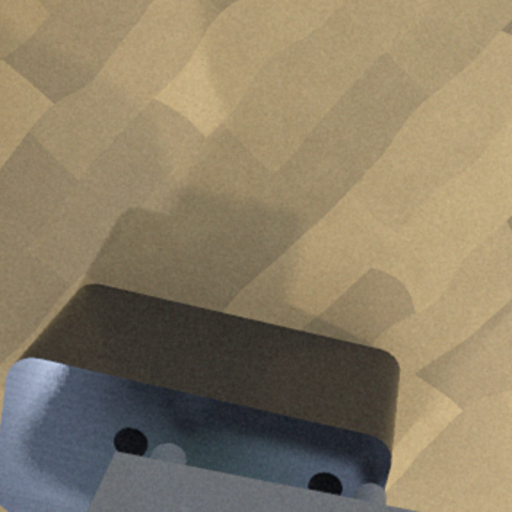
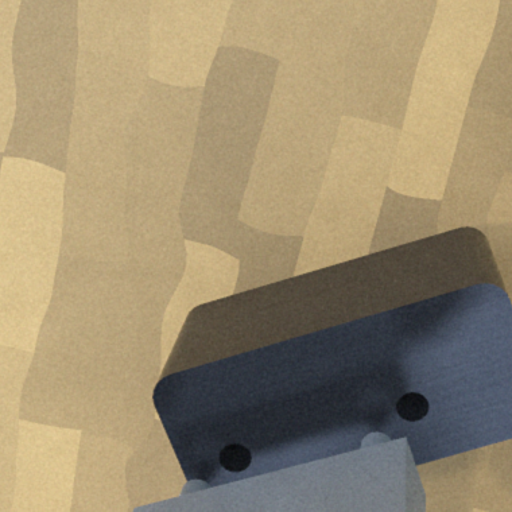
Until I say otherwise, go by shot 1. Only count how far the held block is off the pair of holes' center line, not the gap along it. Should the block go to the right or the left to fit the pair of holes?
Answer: It should go to the left.
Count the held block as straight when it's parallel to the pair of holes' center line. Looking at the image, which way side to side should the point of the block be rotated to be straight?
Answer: Right
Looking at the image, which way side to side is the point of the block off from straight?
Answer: Left
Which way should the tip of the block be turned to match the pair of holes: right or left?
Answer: Right
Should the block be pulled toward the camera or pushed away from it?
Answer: pushed
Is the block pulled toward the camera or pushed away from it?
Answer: pulled
